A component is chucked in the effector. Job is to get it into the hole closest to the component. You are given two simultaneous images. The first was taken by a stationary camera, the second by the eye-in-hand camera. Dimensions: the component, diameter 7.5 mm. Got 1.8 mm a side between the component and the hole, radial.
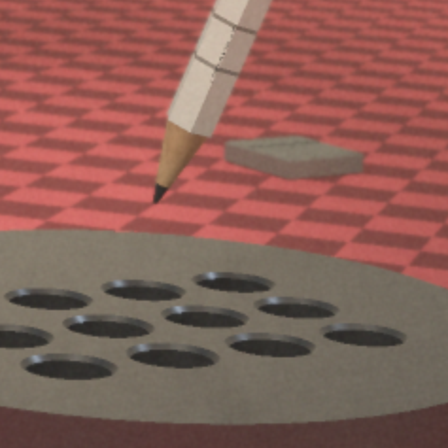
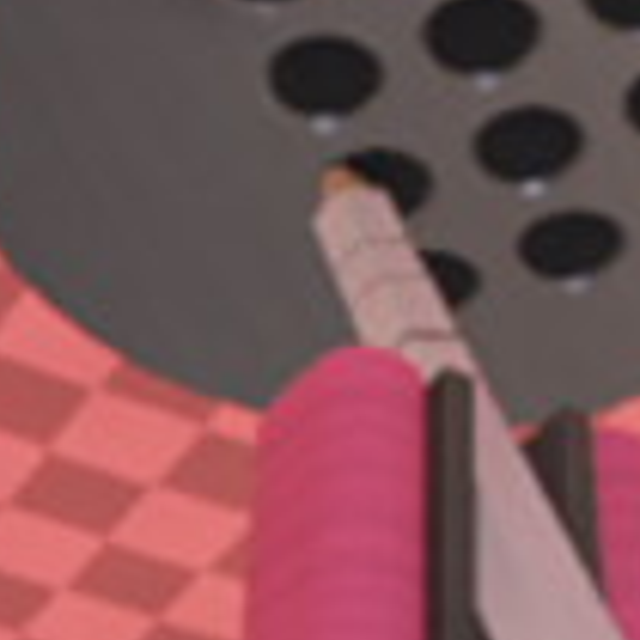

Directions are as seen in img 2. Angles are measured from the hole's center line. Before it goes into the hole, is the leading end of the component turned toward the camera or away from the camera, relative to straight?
away
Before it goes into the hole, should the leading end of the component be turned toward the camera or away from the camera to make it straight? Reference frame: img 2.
toward
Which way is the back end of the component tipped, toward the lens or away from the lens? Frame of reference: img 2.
Toward the lens
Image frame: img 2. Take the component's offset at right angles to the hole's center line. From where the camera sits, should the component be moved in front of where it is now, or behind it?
behind
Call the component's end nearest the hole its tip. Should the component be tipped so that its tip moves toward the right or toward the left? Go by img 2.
Its tip should move toward the right.
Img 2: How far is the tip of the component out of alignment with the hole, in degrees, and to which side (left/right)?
9.7 degrees, left
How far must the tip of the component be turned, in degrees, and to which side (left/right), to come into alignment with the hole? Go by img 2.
9.7 degrees, right
